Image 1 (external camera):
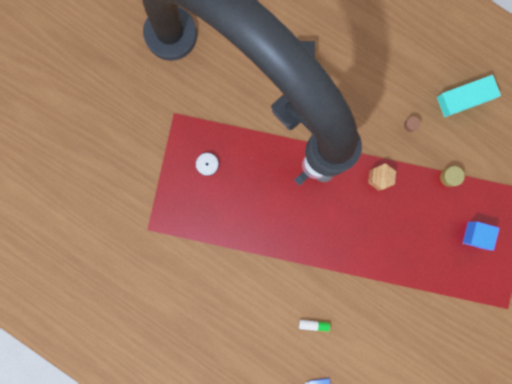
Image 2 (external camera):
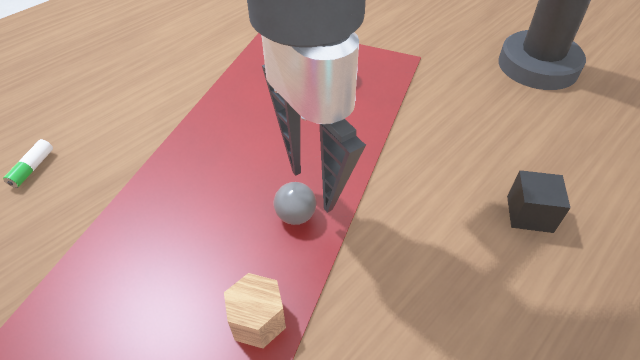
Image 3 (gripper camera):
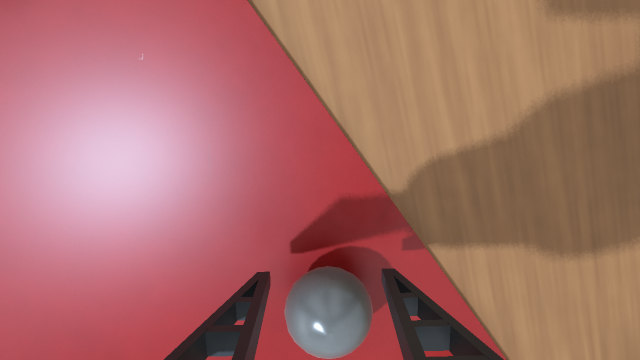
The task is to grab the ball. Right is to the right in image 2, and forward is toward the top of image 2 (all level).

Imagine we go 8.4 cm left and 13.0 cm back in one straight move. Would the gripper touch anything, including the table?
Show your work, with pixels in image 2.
Path of the gripper's tip: [311, 190] to [180, 344]
Height above the table: 2.2 cm to 2.2 cm
After 1.5 cm, a finger hits the ball at [285, 186].
Answer: Yes
